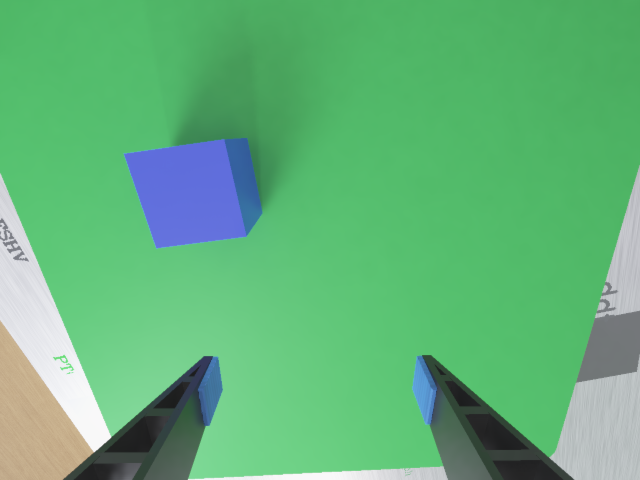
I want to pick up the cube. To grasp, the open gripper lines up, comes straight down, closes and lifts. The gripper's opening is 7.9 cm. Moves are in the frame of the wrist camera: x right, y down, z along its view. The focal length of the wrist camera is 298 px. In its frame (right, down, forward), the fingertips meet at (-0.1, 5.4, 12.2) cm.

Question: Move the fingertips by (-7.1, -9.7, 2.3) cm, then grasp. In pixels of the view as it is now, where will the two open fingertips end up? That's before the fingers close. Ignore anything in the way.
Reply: (91, 151) and (254, 151)

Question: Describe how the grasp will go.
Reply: It's held firmly, and lifts cleanly.
